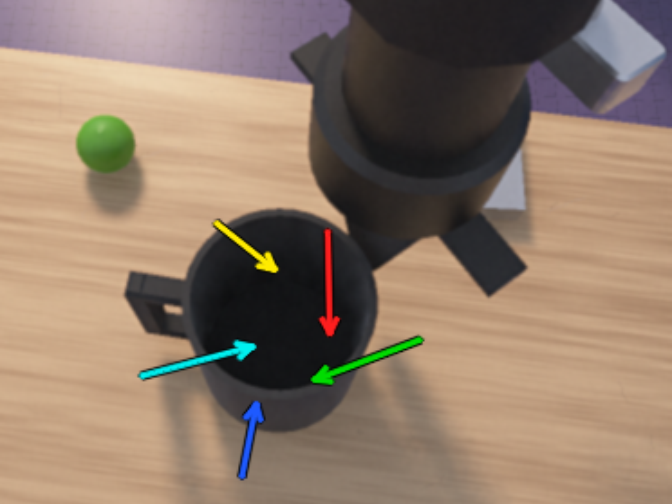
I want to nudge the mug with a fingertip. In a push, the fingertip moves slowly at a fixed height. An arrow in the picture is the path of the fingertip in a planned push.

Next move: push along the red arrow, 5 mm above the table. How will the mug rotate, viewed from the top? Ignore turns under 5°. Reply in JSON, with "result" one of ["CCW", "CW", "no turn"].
{"result": "CW"}
